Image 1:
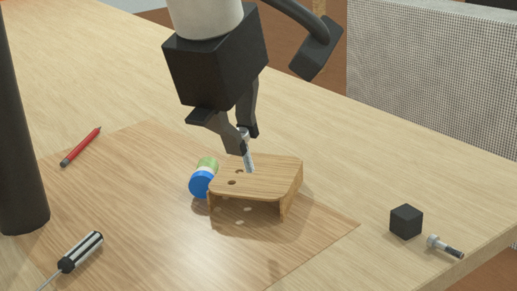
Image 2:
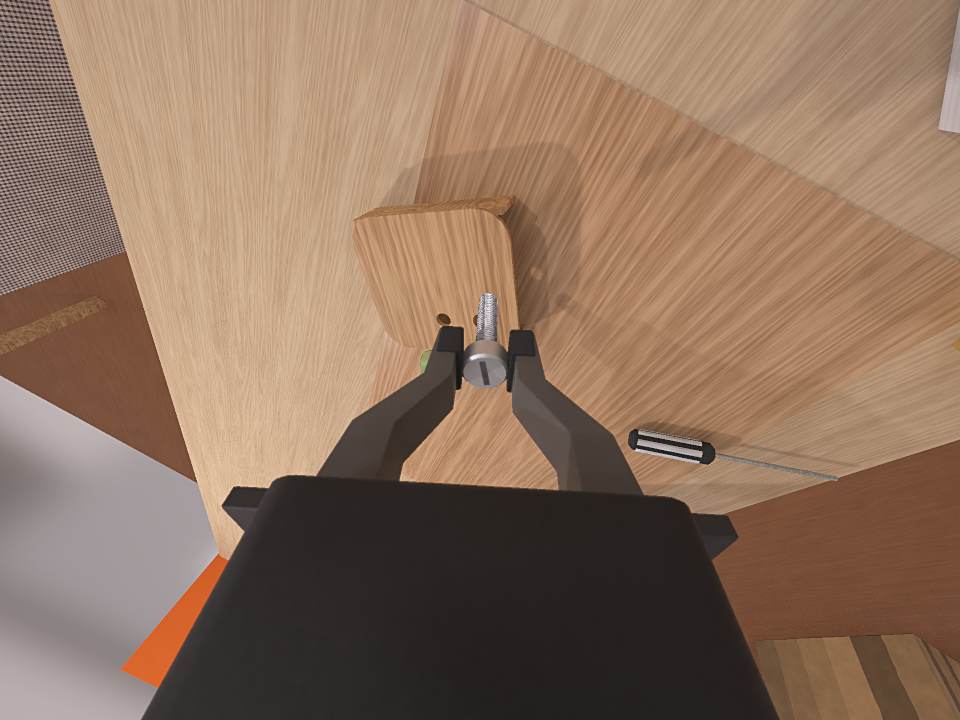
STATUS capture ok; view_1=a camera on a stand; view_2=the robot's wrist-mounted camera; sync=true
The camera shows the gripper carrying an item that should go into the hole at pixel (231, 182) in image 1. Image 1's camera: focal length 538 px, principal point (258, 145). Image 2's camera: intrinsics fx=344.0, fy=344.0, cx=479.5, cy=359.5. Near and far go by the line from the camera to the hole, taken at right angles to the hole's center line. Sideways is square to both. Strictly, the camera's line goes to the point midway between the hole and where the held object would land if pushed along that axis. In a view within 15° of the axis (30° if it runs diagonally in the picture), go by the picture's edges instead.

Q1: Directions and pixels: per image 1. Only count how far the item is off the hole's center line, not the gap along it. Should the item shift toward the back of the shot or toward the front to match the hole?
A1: Toward the back
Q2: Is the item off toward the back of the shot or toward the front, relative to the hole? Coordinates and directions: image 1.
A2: Toward the front
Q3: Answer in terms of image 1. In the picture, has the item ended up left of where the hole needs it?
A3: No
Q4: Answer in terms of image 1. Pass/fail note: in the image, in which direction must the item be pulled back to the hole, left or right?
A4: Left
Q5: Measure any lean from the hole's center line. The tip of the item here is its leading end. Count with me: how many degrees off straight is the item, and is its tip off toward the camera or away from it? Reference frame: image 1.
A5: 12.6 degrees, away from the camera.
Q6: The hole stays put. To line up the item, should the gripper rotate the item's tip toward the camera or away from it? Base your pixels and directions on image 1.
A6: Rotate the tip 12.6° toward the camera.
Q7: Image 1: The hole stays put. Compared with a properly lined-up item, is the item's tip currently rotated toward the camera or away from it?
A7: The tip is rotated 12.6° away from the camera.
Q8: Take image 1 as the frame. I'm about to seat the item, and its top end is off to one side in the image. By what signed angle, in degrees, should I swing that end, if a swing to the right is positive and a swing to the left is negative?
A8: 8.5°
